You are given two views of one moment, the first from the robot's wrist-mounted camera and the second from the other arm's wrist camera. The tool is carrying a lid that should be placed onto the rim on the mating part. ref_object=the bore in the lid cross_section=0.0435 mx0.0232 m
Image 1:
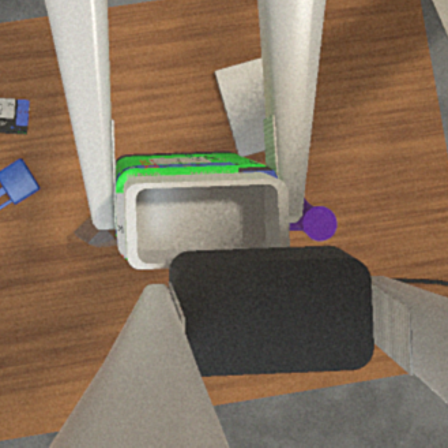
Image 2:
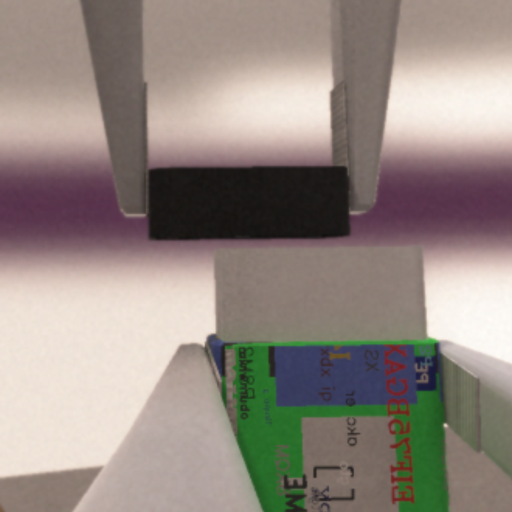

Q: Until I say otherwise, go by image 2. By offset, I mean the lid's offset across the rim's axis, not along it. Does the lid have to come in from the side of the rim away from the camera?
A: Yes
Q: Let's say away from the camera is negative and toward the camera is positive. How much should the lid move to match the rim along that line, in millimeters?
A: +17.0 mm
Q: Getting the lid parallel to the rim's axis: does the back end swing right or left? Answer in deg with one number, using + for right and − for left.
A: 0
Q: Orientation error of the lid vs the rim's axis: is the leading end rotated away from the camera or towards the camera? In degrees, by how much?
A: 0°
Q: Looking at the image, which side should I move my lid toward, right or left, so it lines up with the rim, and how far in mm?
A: Right, 15.4 mm
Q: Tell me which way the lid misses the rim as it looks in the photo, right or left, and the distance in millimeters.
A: Left, 15.4 millimeters
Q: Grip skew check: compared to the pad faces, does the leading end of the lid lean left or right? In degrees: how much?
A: 0°
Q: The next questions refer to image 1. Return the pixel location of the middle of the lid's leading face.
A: (260, 299)
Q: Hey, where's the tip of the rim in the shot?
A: (208, 223)
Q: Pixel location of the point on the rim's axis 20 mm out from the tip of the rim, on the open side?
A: (219, 237)
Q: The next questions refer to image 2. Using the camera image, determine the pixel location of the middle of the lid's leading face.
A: (245, 238)
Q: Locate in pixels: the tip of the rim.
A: (313, 248)
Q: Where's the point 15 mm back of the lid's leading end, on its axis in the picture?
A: (243, 176)
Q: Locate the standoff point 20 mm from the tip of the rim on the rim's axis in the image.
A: (310, 157)
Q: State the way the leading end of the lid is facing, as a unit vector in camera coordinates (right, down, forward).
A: [0.01, 0.99, -0.16]
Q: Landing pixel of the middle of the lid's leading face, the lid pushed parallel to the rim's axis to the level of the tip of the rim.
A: (245, 249)
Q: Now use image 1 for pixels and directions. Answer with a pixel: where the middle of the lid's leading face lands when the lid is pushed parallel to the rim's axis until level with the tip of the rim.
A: (258, 296)
